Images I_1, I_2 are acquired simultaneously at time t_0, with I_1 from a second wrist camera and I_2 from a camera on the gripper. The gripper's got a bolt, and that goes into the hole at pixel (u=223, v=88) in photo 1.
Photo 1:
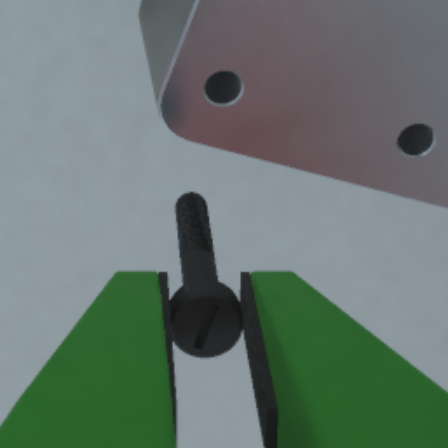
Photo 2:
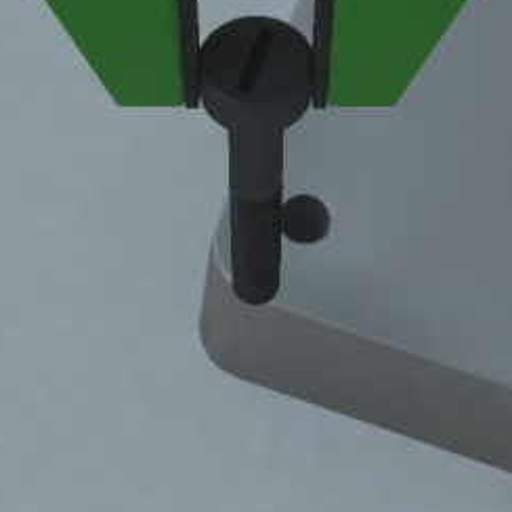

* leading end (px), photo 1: (191, 206)
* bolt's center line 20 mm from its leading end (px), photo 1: (199, 276)
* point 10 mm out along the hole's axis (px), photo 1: (235, 126)
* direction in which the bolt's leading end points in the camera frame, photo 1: [0.00, -0.31, 0.95]
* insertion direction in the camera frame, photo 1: [-0.08, -0.47, 0.88]
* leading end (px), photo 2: (255, 285)
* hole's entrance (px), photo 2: (304, 217)
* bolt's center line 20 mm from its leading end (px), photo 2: (255, 154)
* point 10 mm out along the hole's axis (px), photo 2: (317, 177)
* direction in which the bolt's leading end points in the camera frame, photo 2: [0.00, 0.44, 0.90]
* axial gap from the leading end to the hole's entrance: 11.5 mm
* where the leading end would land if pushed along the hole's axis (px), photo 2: (246, 323)
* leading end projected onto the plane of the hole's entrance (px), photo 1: (180, 159)

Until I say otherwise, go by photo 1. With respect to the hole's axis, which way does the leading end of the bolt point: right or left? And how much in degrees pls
2° right

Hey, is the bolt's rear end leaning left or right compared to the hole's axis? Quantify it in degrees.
2° left

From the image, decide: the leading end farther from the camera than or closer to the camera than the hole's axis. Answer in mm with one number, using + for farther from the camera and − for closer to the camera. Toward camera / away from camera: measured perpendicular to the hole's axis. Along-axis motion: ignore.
+8.6

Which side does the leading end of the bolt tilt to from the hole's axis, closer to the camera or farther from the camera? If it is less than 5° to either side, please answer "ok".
farther

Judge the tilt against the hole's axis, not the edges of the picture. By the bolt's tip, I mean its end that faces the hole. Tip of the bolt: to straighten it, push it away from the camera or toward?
Toward
